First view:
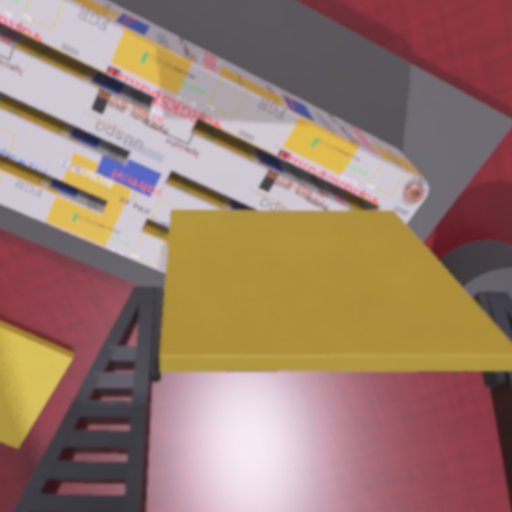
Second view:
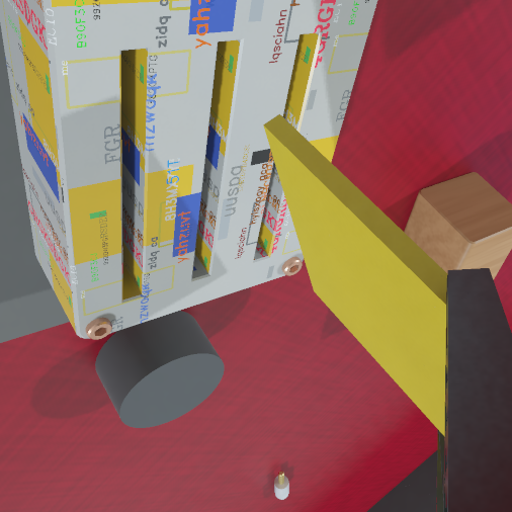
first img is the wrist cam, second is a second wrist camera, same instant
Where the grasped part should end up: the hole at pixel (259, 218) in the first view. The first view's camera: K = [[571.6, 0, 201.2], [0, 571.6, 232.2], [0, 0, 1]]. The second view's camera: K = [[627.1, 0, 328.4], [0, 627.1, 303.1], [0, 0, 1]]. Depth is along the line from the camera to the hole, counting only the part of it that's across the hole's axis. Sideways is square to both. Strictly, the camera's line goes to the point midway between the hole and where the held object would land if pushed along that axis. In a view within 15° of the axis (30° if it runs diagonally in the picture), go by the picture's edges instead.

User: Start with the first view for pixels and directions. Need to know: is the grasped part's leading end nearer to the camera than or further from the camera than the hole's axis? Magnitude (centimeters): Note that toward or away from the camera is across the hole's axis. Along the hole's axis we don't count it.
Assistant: 0.93 cm nearer

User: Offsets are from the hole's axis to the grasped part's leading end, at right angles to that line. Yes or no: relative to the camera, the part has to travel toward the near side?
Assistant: No

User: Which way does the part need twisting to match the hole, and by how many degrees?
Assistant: Clockwise, 25.5°

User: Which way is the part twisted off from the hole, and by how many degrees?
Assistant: Counterclockwise, 25.5°

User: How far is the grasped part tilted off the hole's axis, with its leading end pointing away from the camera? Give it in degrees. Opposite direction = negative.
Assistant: +3.0

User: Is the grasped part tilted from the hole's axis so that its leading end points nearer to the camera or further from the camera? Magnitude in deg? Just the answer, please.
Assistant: 3.0° further

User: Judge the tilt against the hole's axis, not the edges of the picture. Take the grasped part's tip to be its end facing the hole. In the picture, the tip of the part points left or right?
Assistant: left
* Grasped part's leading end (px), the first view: (282, 215)
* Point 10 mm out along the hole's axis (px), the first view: (261, 232)
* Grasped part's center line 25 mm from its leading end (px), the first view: (296, 251)
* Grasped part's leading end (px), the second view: (299, 220)
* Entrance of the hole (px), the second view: (213, 179)
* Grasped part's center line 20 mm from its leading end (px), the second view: (353, 276)
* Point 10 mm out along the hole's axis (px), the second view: (233, 205)
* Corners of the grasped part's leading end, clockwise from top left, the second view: (262, 124), (279, 113), (324, 282), (313, 290)
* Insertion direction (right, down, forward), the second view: [-0.56, -0.70, 0.45]
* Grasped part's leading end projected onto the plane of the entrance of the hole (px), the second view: (256, 168)
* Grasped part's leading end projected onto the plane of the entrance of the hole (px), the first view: (275, 189)
